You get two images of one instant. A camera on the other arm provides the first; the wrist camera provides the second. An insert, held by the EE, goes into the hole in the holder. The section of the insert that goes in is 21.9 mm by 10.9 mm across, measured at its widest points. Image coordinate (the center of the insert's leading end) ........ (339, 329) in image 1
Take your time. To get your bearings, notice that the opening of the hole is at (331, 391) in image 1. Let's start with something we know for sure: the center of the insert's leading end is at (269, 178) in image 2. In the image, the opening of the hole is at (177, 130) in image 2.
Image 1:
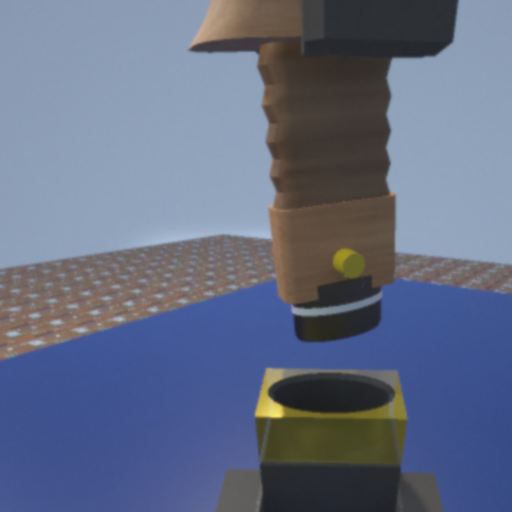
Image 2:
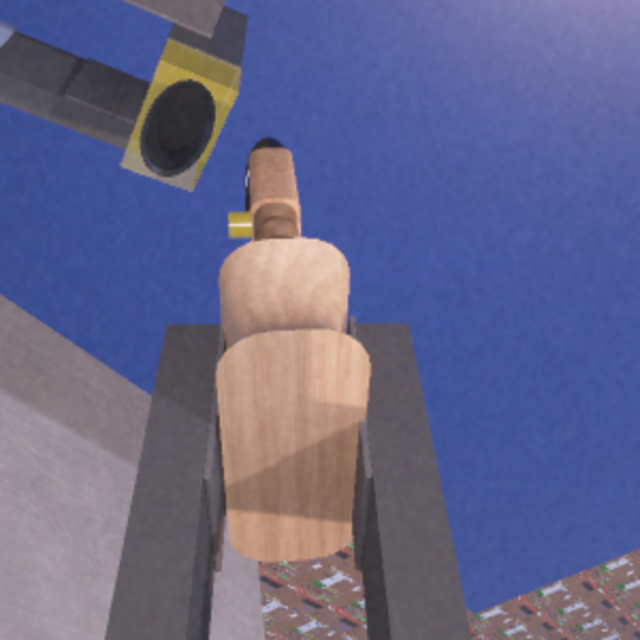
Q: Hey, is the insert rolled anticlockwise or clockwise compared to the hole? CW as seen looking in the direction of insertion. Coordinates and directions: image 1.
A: Anticlockwise
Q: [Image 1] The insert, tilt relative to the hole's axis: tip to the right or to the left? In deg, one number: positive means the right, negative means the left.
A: 3.8
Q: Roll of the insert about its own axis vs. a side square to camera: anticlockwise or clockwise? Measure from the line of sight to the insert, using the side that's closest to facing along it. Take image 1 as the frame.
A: Anticlockwise
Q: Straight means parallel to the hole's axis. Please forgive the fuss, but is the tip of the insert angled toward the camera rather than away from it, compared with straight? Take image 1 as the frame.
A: Yes
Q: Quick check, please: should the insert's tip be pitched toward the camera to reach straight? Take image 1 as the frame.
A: No
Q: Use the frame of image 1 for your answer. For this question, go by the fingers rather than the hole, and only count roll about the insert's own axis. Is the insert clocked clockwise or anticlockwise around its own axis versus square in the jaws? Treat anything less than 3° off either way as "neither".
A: neither
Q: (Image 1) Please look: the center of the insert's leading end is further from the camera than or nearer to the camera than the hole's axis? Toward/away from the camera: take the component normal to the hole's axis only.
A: Further
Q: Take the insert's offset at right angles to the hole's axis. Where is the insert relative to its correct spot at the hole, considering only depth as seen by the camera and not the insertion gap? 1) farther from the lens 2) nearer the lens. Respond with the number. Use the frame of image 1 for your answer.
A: 1
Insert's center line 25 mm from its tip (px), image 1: (334, 220)
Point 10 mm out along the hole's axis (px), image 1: (331, 347)
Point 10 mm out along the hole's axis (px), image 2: (170, 154)
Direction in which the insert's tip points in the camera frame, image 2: [-0.08, -0.53, 0.84]
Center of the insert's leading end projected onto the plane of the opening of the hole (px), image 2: (269, 172)
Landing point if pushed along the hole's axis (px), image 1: (339, 339)
